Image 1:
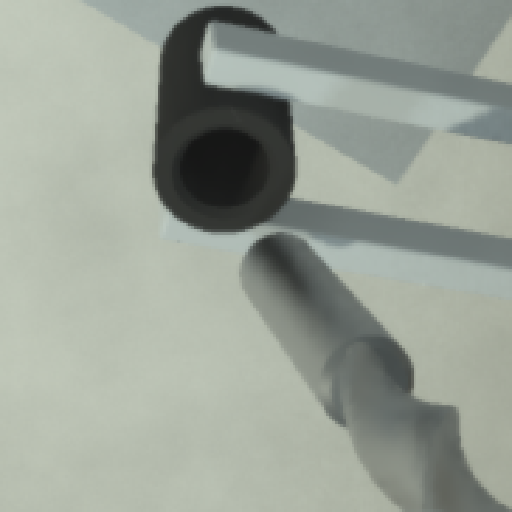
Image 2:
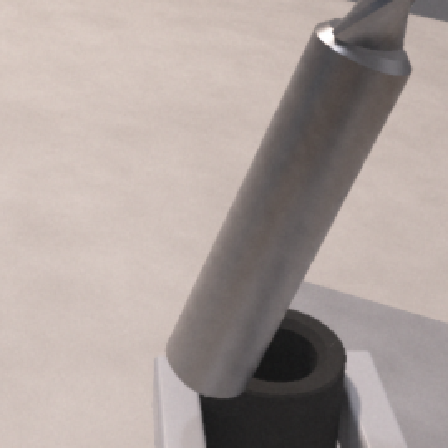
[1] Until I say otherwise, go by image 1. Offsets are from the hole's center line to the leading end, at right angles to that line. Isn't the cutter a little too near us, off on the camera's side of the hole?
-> No

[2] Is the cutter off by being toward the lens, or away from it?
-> Away from the lens, 15.0 mm.

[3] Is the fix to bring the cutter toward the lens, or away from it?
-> Toward the lens, 15.0 mm.

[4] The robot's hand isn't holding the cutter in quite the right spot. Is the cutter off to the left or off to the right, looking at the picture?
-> It's off to the right.

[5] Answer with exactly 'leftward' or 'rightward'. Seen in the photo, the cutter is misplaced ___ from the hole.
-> rightward

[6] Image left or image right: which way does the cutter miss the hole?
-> Image right

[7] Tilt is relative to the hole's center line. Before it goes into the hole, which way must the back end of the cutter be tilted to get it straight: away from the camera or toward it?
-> The back end must be tilted 16° away from the camera.

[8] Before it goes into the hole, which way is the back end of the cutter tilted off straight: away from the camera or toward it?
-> The back end is tilted 16° toward the camera.

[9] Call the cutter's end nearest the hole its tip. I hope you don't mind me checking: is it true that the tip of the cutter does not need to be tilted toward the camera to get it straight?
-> No

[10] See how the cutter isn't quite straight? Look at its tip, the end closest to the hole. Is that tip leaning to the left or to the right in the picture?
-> Left
